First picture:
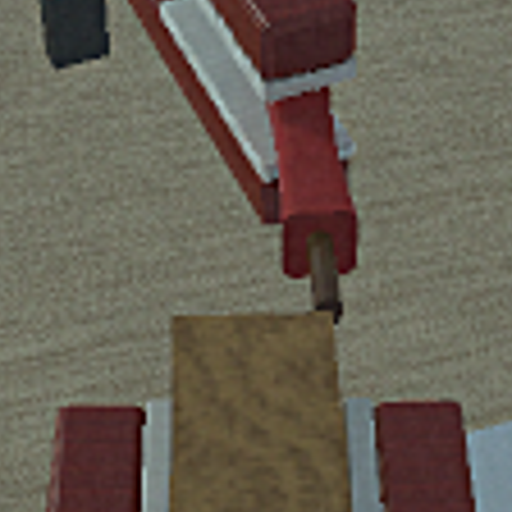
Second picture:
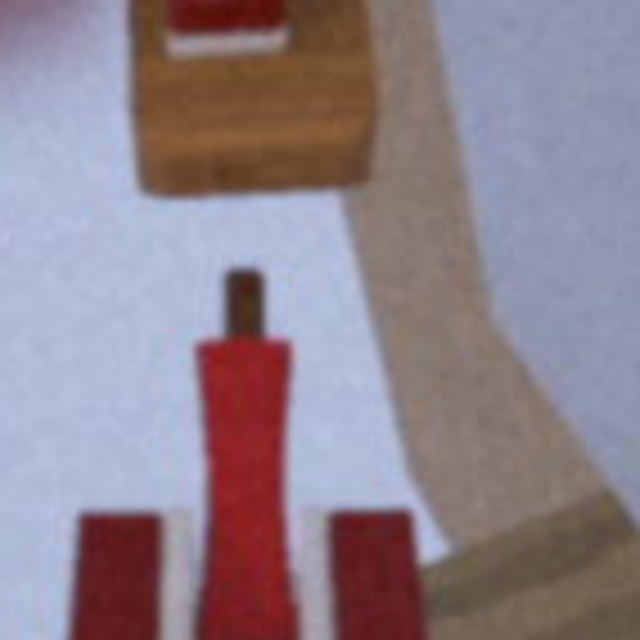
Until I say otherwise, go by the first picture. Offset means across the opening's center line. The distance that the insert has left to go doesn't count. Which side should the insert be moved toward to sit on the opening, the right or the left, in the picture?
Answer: left
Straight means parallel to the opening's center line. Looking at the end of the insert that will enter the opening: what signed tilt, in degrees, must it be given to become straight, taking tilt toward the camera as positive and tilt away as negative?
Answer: 3.4°
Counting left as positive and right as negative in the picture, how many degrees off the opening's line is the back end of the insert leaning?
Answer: 2.1°
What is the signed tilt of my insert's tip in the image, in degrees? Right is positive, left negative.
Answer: 2.1°
